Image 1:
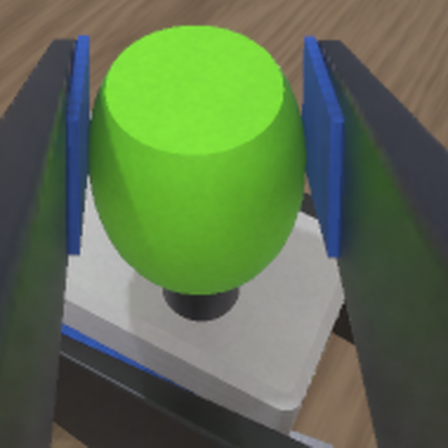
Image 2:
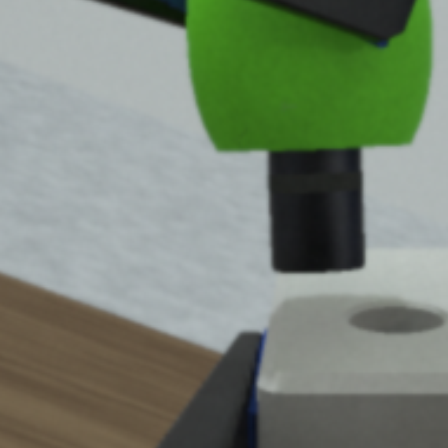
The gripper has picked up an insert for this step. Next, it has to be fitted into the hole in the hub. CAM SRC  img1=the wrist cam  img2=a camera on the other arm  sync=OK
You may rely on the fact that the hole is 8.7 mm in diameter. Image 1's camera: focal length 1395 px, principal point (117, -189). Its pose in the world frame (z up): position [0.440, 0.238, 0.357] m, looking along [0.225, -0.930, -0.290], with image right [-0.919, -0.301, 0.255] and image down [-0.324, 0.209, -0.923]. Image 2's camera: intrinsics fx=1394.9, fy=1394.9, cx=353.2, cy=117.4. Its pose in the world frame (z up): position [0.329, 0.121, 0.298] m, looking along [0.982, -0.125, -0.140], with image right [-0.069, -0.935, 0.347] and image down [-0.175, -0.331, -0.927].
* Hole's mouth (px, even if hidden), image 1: (206, 263)
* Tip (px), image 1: (201, 289)
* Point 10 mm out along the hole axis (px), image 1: (221, 209)
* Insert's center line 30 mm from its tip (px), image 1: (194, 94)
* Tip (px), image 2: (318, 269)
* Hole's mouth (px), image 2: (396, 316)
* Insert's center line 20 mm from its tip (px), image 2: (310, 45)
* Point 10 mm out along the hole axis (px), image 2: (397, 209)
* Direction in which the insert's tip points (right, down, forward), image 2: [0.04, 1.00, -0.02]
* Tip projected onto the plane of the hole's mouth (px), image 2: (319, 321)
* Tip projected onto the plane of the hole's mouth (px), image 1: (193, 315)
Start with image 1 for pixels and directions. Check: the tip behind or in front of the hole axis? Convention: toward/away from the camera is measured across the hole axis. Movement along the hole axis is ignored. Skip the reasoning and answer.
In front
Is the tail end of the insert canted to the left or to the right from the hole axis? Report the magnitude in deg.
Left, 11°
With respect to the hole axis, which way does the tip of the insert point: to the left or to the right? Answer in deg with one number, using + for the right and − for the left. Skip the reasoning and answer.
11
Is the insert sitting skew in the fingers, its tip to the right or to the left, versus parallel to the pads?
Right
